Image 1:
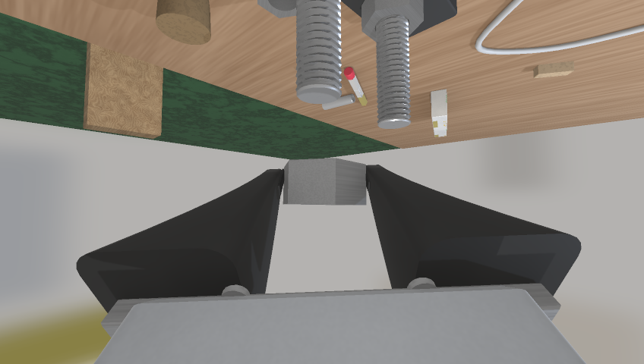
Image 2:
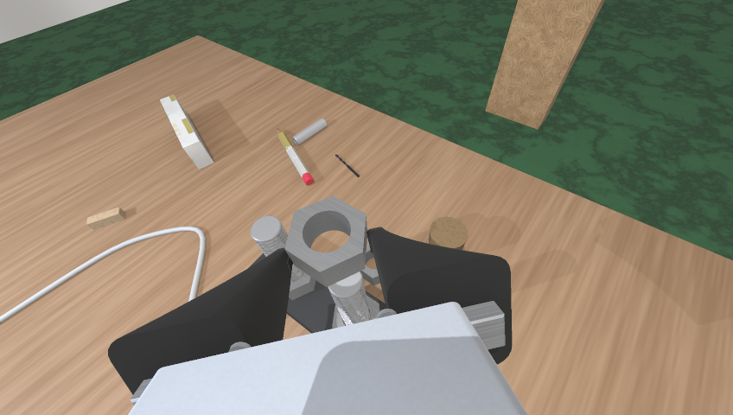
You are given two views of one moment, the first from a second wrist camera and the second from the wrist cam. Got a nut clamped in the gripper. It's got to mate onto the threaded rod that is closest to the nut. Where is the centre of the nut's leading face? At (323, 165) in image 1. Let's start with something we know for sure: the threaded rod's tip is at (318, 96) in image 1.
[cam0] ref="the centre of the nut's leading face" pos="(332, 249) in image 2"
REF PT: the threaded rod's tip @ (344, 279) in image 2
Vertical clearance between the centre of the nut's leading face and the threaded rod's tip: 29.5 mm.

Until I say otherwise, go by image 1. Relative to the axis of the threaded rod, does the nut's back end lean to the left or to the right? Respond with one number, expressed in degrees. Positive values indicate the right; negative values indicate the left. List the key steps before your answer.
Leading end at (323, 165)
10 mm back along its center line: (322, 188)
If it were straight, that would be at (323, 188)
The difference has a component of 0.4 px to the left
At about 2.32 px/mm, that's 0.4 / 2.32 = 0.2 mm
Its back end leans asin(0.2 / 10) = 1° that way, so its leading end points to the right
So: -1
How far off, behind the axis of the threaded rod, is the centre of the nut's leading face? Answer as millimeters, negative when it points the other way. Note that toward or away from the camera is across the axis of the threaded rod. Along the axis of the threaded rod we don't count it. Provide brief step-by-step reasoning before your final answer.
Image 1: leading end at (323, 165), threaded rod at (318, 96)
Image 2: leading end at (332, 249), threaded rod at (344, 279)
Let g be the gap along the axis, d the offset away from image 1's camera, and s the offset to the right in image 1
s ≈ 1.7 mm
In image 1 it looks 28.5 mm out along the axis: 0.93 g + 0.37 d = 28.5
In image 2 it looks 15.2 mm out along the axis: 0.42 g + 0.9 d + 0.14 s = 15.2
Solving: g = 29.5 mm, d = 2.9 mm
So: 2.9
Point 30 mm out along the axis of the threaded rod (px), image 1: (319, 165)
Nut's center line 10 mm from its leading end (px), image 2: (329, 238)
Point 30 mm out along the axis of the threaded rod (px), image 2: (336, 253)
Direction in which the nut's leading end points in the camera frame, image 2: [0.04, 0.58, 0.82]
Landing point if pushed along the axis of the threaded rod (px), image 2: (341, 275)
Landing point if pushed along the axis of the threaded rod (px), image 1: (322, 99)
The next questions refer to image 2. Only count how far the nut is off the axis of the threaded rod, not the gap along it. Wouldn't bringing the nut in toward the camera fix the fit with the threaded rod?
Yes
